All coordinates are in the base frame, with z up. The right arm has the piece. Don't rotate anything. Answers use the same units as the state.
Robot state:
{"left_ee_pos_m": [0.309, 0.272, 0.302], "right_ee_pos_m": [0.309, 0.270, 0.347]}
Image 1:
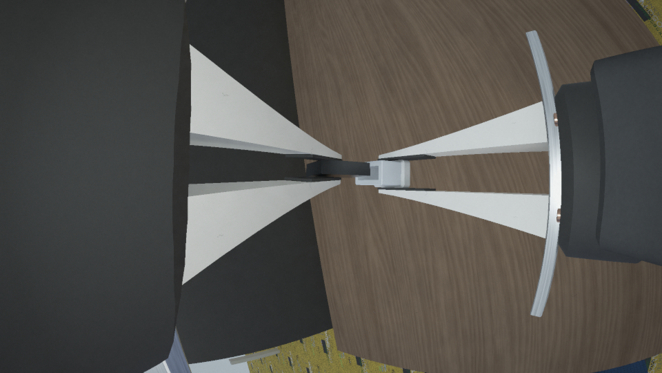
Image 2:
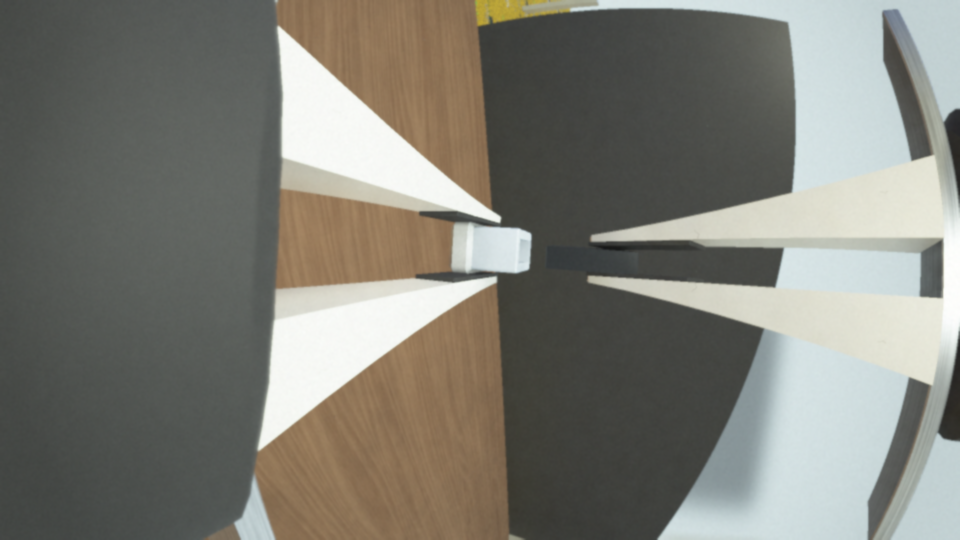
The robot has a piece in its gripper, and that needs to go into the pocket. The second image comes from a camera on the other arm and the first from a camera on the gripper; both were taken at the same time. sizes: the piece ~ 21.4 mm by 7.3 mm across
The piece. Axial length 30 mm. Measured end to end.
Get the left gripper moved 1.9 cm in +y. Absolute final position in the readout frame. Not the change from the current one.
[0.309, 0.291, 0.302]
